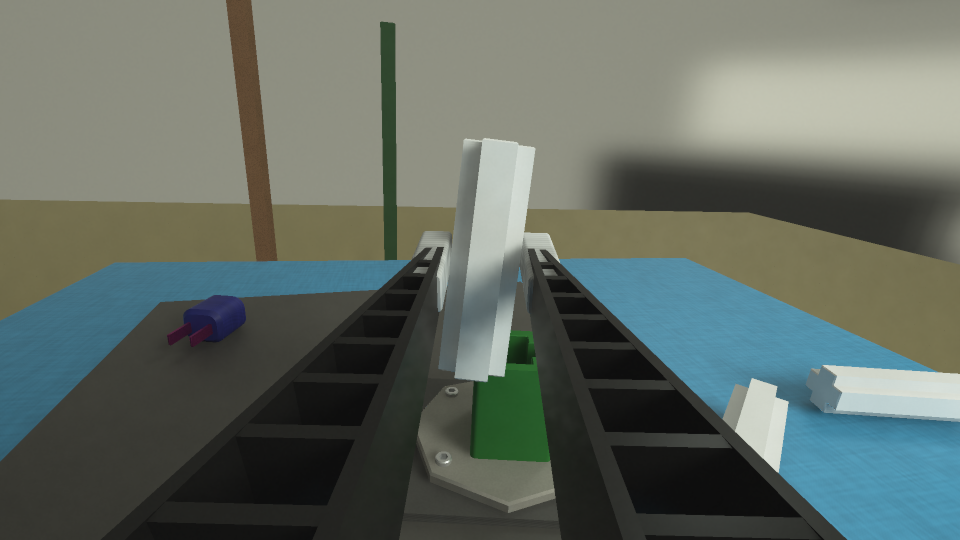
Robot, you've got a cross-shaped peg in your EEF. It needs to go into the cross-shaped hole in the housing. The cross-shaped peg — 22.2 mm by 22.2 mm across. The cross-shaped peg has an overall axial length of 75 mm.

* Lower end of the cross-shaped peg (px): (471, 368)
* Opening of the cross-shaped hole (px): (516, 348)
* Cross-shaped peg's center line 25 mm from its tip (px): (480, 298)
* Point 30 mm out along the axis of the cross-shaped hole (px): (522, 277)
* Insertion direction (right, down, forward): [-0.05, 0.95, 0.31]
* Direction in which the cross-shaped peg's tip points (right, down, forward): [-0.12, 0.98, 0.15]
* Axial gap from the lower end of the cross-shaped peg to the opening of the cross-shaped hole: 3.5 mm
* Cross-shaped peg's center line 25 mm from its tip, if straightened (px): (475, 301)
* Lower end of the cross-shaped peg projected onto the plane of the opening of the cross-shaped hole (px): (471, 376)

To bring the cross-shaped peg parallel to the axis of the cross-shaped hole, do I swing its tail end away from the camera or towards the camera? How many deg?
Towards, 10 degrees

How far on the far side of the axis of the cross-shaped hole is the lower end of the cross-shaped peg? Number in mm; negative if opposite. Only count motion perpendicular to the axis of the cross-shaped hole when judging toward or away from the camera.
-23.1

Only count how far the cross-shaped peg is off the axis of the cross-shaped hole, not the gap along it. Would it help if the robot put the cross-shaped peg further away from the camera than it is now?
Yes

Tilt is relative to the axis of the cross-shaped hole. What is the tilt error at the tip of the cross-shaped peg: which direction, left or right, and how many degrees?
Left, 3°
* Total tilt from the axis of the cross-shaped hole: 10 degrees
